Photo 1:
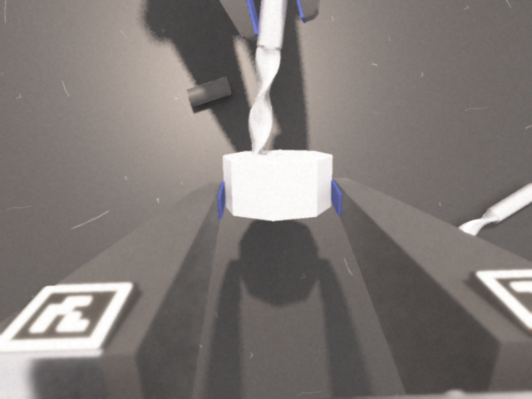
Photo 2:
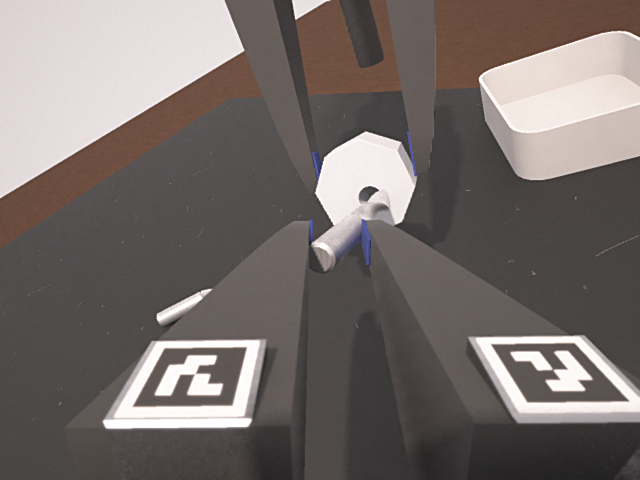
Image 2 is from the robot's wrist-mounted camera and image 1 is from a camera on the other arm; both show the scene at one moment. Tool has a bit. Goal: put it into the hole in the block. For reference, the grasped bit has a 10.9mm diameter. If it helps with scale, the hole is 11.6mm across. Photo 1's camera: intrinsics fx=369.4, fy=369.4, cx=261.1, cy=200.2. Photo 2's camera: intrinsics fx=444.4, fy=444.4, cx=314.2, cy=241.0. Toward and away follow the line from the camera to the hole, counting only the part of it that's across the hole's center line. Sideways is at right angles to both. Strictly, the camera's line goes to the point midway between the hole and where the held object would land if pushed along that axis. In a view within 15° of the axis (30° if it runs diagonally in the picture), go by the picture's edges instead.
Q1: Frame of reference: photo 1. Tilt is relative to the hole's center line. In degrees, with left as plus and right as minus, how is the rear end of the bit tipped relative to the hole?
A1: -8°

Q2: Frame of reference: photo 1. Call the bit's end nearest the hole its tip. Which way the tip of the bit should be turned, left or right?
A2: It should be turned to the right.

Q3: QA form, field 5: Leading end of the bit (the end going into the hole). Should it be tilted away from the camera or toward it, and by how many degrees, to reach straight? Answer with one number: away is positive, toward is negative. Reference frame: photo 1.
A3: -4°

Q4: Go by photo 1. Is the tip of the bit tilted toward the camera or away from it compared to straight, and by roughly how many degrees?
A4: Away from the camera, 4°

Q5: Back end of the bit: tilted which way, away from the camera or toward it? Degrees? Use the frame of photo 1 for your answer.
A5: Toward the camera, 4°

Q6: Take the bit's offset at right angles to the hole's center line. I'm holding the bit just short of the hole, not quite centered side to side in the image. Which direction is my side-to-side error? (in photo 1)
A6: Leftward.

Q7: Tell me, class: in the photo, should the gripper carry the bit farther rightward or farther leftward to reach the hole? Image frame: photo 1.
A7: It should carry it farther rightward.

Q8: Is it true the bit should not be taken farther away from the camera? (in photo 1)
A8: Yes

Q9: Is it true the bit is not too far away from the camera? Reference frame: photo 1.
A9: No

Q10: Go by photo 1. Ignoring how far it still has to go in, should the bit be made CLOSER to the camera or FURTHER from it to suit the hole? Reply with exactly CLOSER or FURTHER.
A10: CLOSER
